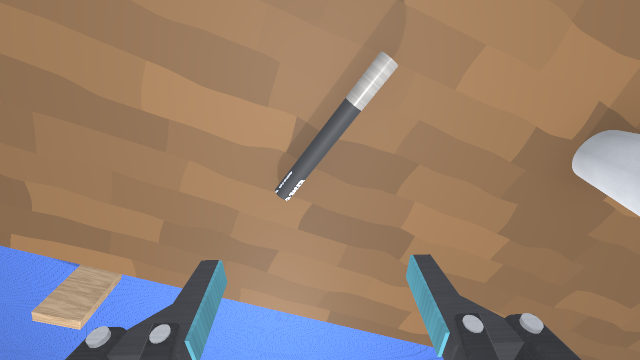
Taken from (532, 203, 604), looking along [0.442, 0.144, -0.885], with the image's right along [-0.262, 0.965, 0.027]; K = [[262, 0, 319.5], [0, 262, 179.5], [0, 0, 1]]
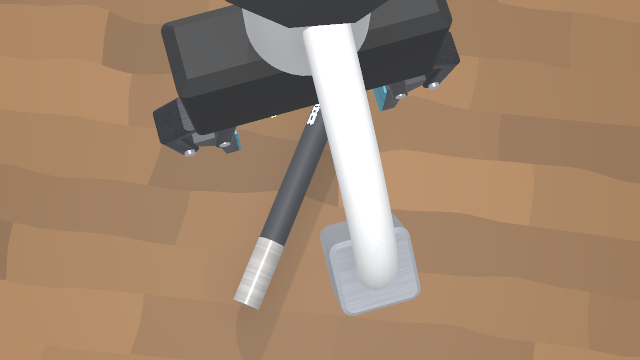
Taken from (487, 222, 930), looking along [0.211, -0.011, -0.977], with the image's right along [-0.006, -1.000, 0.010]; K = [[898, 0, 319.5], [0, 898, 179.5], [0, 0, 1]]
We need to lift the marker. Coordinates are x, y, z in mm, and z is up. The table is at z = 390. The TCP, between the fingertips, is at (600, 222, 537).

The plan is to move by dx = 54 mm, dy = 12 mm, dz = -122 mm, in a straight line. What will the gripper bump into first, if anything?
Nothing

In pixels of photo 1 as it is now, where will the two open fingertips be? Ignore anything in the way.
(274, 208) and (349, 206)

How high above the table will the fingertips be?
24 mm

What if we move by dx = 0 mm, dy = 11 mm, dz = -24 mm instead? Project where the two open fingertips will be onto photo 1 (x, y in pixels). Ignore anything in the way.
(265, 233) and (412, 230)

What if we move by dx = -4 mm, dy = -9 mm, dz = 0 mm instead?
(198, 257) and (388, 252)

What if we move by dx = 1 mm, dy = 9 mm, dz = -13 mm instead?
(255, 252) and (415, 248)
